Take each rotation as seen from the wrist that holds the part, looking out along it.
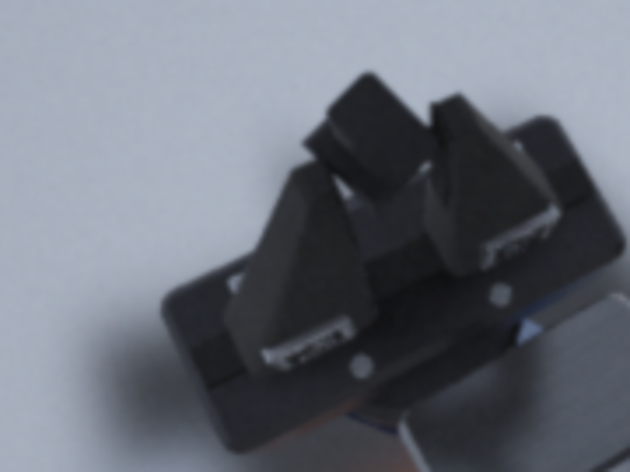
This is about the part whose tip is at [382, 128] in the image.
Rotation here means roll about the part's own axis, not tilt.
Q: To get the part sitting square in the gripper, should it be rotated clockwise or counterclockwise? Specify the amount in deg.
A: counterclockwise, 20°
